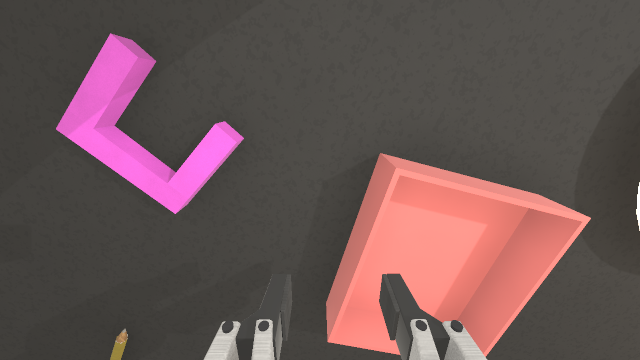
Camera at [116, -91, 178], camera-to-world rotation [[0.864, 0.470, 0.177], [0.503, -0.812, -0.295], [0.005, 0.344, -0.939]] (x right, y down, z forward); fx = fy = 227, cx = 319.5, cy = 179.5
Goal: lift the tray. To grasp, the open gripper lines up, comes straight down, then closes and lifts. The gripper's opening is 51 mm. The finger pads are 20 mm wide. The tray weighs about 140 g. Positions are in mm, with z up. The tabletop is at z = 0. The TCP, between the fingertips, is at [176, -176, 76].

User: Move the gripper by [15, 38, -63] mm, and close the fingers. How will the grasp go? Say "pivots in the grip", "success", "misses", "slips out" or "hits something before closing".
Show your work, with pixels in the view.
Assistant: Open fingertips: [340, 200] and [403, 200]
Their height above the table: 13 mm
Way in: clear.
The fingers overlap it by 27 mm from their tips.
Width at the pads: 8 mm
Once gripped, the pads press on it head-on.
Weight: about 140 g
Center of mass: [428, 263], 84 mm horizontally from the middle of where it's gripped
The pads can hold that.
Answer: success
